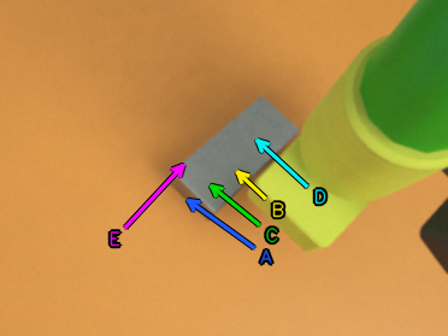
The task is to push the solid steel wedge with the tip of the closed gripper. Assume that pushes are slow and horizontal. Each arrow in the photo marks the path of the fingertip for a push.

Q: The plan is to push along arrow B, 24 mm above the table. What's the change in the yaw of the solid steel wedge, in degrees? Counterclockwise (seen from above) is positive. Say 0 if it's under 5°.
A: 0
